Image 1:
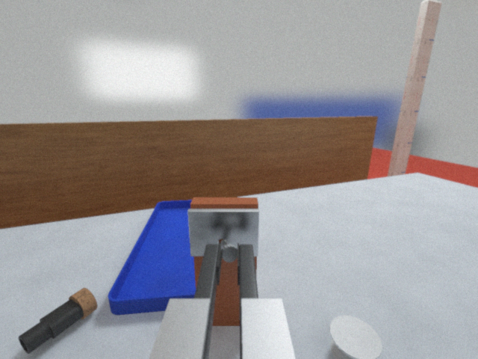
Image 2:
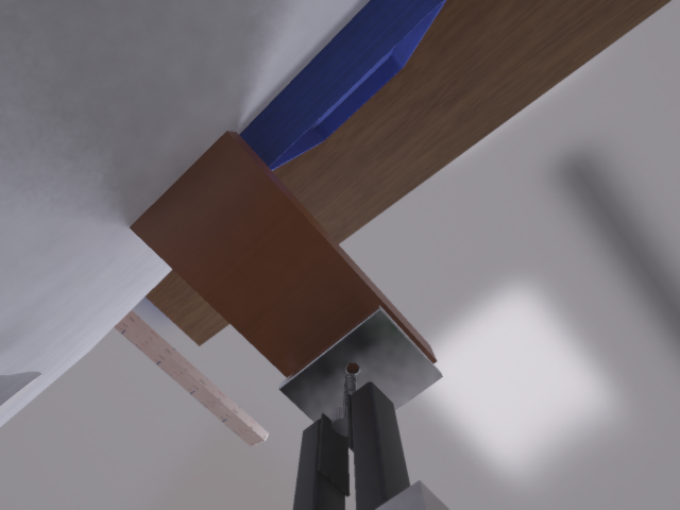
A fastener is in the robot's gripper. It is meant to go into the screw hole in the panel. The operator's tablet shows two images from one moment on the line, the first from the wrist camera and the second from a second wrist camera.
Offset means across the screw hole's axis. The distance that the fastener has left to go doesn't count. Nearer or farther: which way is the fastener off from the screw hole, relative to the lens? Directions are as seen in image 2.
Farther

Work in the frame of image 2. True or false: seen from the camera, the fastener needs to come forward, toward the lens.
True

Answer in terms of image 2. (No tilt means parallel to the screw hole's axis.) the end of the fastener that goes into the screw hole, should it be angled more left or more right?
left

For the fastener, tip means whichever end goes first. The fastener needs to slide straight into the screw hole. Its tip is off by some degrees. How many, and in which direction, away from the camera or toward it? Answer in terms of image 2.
17.5 degrees, toward the camera.

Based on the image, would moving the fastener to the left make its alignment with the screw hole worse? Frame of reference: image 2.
Yes

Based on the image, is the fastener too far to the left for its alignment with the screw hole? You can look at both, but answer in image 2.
Yes
